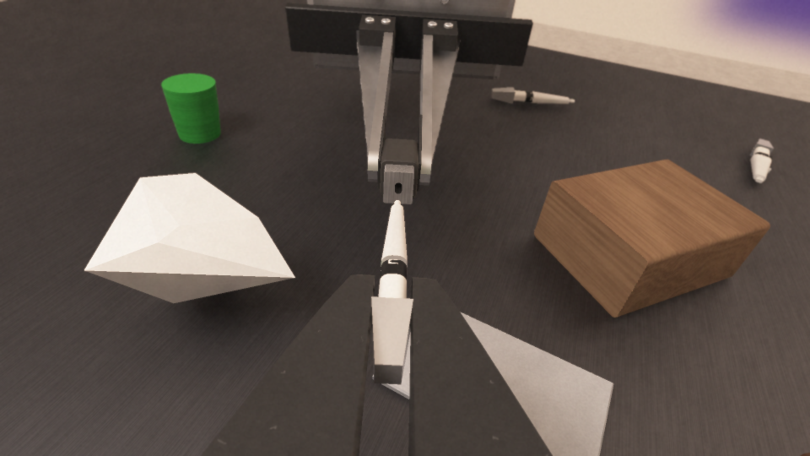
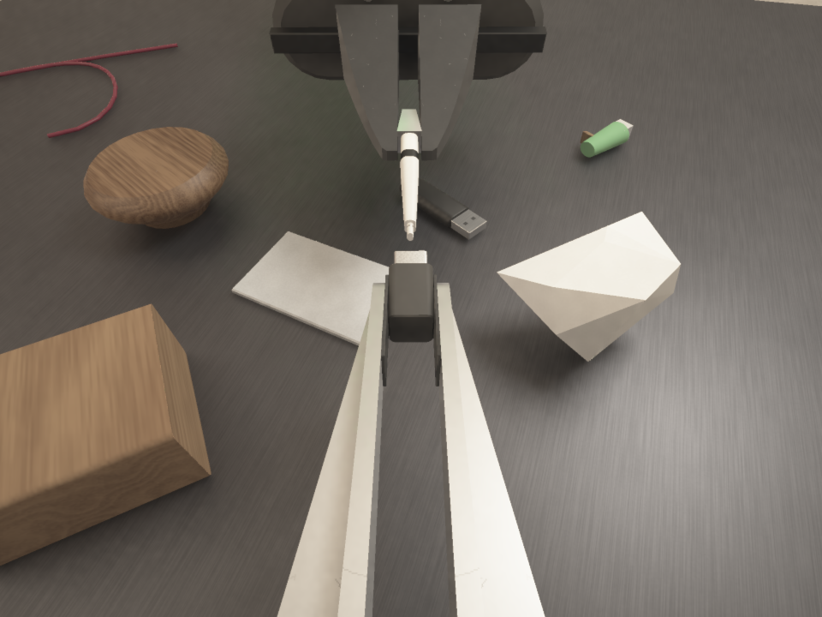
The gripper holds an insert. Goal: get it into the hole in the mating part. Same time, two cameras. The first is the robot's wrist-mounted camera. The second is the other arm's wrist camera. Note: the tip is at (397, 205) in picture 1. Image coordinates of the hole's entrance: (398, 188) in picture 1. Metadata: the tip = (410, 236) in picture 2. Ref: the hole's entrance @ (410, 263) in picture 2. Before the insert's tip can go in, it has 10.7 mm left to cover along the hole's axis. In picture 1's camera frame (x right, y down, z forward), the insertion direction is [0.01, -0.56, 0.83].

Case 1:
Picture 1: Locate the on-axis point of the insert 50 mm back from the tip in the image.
(390, 324)

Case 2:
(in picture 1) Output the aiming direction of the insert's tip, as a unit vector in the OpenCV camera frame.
[0.01, -0.56, 0.83]

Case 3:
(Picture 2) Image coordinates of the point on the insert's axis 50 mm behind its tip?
(409, 137)

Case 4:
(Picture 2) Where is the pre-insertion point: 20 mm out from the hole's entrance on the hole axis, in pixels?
(410, 215)

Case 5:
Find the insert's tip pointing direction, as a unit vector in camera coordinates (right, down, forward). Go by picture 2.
[0.01, 0.83, -0.55]

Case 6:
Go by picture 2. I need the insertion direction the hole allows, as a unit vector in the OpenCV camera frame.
[0.01, 0.83, -0.55]

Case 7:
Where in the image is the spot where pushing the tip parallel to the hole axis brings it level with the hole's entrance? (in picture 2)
(410, 263)

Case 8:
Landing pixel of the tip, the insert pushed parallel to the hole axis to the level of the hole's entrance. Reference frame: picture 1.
(398, 188)

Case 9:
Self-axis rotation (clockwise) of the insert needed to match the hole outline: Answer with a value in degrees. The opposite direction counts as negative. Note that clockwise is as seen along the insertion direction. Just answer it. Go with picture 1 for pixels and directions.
0

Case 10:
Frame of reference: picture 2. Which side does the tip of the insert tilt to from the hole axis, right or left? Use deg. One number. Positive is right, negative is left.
0
